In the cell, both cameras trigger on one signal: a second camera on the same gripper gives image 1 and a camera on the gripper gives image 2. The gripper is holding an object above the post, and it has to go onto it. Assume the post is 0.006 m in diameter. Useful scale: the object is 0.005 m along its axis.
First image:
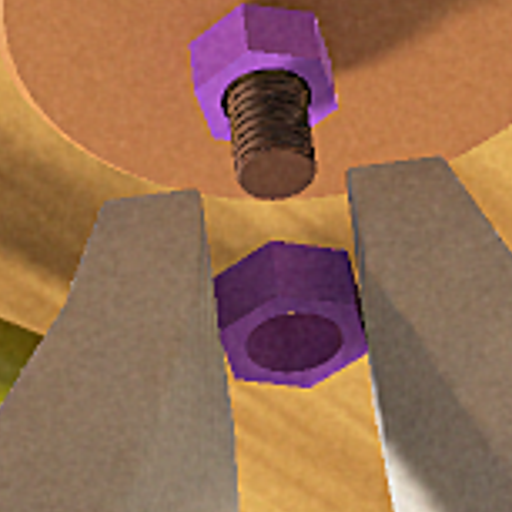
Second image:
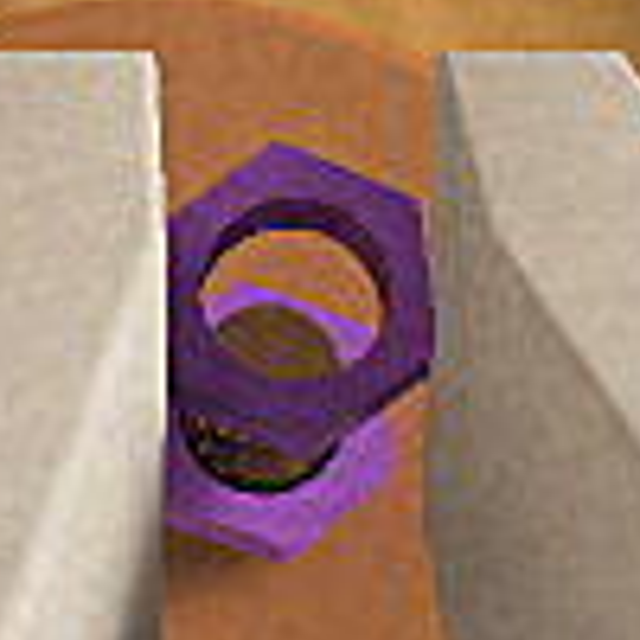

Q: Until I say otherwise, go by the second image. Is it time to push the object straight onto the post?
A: Yes. It's lined up and straight, so slide it straight on.
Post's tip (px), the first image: (276, 175)
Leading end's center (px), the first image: (286, 285)
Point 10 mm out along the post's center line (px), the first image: (290, 283)
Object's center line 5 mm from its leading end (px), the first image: (294, 341)
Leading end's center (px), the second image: (289, 318)
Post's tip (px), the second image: (270, 376)
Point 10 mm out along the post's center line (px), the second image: (281, 323)
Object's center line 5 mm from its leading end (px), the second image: (295, 289)
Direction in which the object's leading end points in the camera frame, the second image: [0.00, 0.22, 0.98]
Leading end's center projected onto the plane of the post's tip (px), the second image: (278, 371)
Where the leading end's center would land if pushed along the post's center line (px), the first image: (272, 177)

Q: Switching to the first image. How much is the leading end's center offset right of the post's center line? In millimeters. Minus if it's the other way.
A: -0.3
